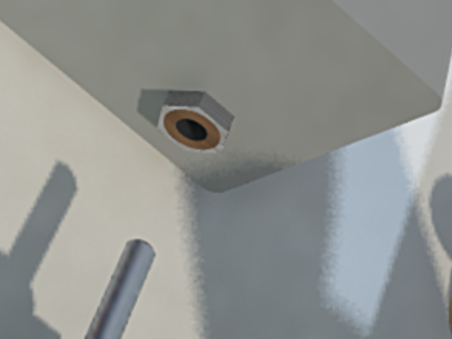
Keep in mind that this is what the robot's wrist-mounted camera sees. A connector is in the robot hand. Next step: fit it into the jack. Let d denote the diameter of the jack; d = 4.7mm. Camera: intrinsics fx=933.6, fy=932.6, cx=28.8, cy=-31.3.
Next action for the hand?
It's lined up and straight, so guide it straight in.
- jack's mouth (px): (191, 129)
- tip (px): (142, 245)
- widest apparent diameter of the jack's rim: 34 px
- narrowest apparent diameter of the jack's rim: 19 px
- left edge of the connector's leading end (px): (132, 240)
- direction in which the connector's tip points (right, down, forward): [0.43, -0.64, 0.64]
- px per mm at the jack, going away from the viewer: 4.1

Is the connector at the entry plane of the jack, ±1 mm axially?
no
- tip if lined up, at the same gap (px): (142, 245)
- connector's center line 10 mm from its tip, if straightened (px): (113, 313)
